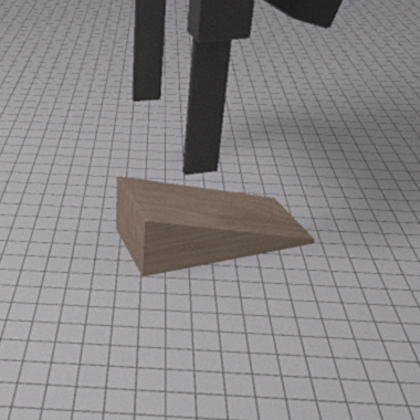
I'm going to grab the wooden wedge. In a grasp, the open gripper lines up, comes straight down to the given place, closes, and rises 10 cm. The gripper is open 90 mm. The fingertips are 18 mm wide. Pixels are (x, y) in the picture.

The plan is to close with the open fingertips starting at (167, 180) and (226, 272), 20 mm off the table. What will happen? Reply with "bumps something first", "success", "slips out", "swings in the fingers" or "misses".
success
